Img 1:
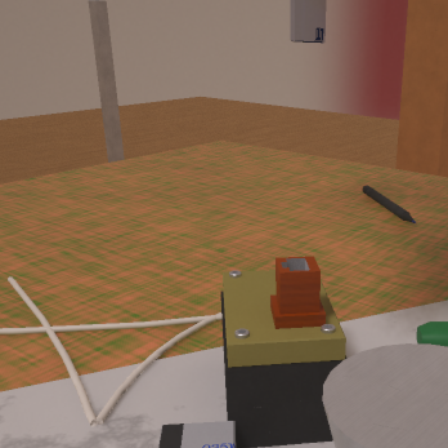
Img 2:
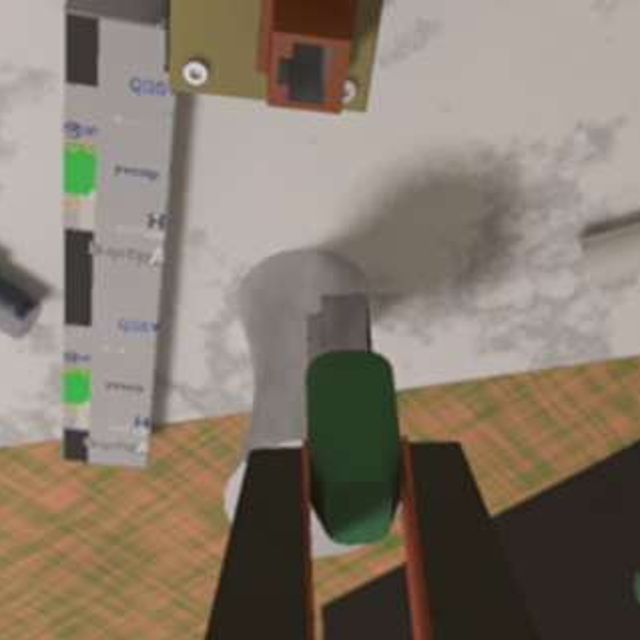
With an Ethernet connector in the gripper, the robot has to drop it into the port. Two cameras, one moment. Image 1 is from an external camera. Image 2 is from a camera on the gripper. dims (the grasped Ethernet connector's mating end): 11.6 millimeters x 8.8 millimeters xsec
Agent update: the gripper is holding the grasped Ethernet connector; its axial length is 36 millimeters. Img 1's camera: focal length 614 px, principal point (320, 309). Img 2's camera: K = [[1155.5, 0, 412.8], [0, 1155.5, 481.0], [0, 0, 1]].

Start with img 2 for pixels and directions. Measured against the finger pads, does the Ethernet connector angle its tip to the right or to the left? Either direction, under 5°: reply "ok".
ok

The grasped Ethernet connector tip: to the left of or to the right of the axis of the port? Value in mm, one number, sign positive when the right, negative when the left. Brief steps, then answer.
Tip at (344, 324), port at (308, 74)
Gap along the axis ≈ 73.7 mm
Pushed straight in, it lands at (326, 73)
Its miss has a component of 17.6 px to the right
Scale that way ≈ 5.3 px/mm
Offset = 17.6 / 5.3 = 3.3 mm
=> 3.3

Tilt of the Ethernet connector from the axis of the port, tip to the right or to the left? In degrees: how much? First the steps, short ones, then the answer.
Tip at (344, 324)
30 mm back along its center line: (355, 476)
If it were straight, that would be at (355, 475)
The difference has a component of 0.3 px to the left
At about 7.76 px/mm, that's 0.3 / 7.76 = 0.0 mm
Its tail end leans asin(0.0 / 30) = 0° that way
=> 0°

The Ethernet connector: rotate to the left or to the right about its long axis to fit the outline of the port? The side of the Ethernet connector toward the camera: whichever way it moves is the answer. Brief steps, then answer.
Across its tip, its midline runs from (314, 325) to (374, 323)
Matched to the port, that would run from (314, 322) to (374, 327)
So it's rolled about 8° to the left
=> Right
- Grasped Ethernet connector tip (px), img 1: (309, 41)
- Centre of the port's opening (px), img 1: (297, 264)
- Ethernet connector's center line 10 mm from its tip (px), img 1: (309, 6)
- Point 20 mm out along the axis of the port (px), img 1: (298, 210)
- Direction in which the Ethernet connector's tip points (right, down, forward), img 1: [-0.02, 0.90, 0.44]
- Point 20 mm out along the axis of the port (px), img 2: (311, 131)
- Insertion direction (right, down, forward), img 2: [-0.09, -0.74, 0.67]
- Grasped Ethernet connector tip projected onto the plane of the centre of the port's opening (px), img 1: (306, 263)

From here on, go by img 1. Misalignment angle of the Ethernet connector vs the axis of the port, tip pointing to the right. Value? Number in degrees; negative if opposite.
0

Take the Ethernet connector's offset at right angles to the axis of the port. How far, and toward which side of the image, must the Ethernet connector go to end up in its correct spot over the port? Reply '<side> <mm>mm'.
left 3.1mm

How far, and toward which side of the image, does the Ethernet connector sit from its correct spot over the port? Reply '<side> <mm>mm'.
right 3.1mm
